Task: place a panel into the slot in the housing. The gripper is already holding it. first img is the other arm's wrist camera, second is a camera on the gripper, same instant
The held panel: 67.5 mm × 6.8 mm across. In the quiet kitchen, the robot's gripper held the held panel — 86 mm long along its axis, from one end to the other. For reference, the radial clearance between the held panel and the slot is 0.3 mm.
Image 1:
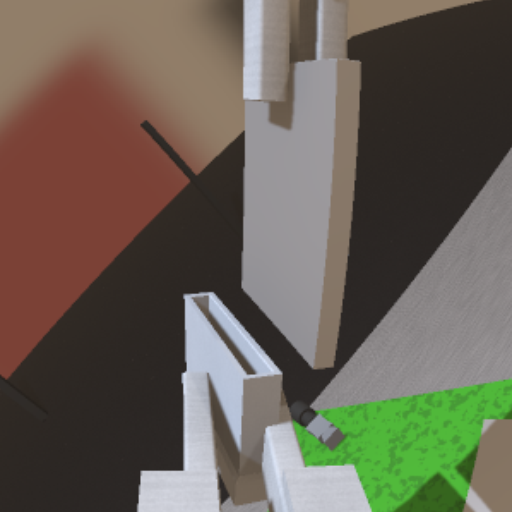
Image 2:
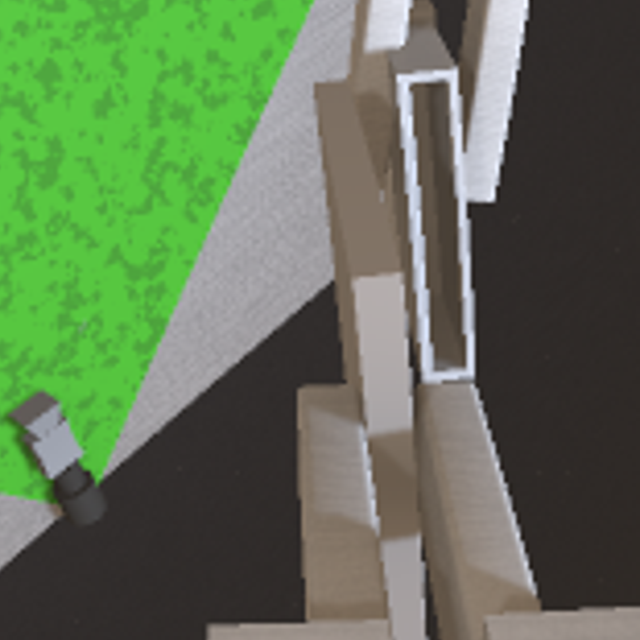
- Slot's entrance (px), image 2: (440, 235)
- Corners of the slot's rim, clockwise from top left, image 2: (409, 84), (446, 80), (465, 369), (432, 373)
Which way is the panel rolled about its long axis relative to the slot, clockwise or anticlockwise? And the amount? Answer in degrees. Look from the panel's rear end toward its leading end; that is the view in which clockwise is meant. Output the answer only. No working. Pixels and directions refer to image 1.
Clockwise, 0.7°
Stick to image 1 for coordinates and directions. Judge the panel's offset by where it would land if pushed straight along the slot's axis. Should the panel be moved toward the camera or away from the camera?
toward the camera
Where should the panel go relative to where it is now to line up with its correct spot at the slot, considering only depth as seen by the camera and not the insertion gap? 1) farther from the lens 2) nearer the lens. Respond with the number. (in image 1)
2
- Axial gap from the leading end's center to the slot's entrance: 1.4 mm
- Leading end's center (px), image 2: (346, 236)
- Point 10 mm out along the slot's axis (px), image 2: (447, 258)
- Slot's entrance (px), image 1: (225, 327)
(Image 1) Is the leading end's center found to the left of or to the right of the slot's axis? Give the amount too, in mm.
Right, 19.3 mm
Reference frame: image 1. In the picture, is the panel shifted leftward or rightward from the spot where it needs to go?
It's shifted rightward.
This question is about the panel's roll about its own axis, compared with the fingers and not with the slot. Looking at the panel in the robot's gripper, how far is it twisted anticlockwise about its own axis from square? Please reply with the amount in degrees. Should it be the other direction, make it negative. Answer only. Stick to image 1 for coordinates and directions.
5.1
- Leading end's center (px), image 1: (280, 321)
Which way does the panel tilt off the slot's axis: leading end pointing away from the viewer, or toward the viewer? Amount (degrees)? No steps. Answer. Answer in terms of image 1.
Away, 2.0°
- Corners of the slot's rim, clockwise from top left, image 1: (191, 296), (208, 294), (272, 371), (248, 374)
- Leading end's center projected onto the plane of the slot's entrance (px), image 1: (280, 325)
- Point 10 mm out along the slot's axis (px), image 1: (225, 299)
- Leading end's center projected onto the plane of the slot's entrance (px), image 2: (346, 233)
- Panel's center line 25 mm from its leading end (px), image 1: (285, 252)
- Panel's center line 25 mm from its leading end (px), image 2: (357, 291)
